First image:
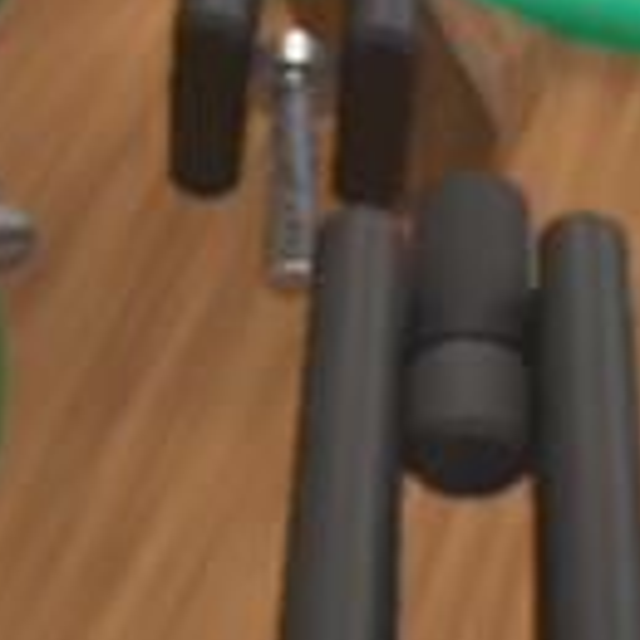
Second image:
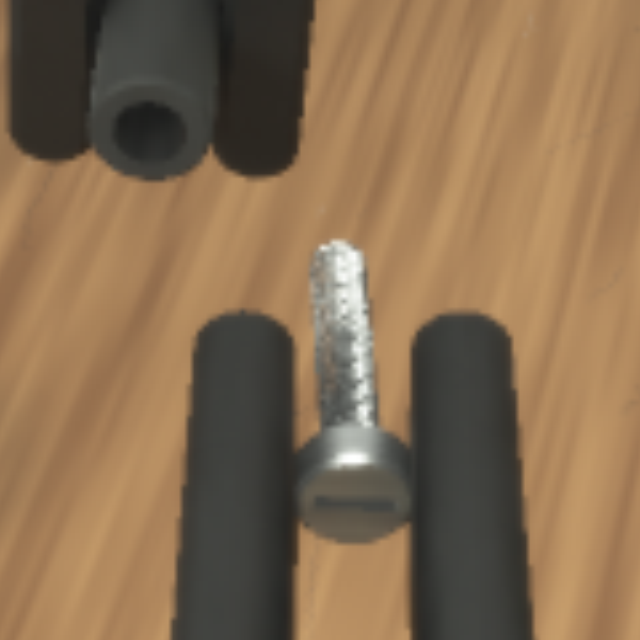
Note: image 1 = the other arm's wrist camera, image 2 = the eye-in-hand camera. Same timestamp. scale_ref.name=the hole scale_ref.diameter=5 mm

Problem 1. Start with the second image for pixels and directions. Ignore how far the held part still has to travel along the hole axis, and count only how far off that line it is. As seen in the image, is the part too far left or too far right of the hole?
Too far right

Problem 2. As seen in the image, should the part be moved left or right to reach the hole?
Left

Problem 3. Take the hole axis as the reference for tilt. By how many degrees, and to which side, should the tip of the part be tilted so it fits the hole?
3° to the right

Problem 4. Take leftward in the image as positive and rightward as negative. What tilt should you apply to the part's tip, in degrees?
-3°

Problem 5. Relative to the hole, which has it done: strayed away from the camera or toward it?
away
